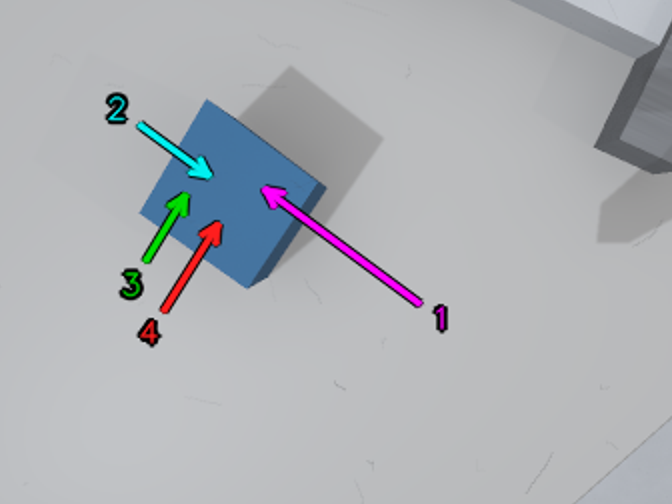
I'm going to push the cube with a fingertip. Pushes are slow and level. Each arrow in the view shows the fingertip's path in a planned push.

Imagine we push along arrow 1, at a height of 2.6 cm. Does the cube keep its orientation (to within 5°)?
No
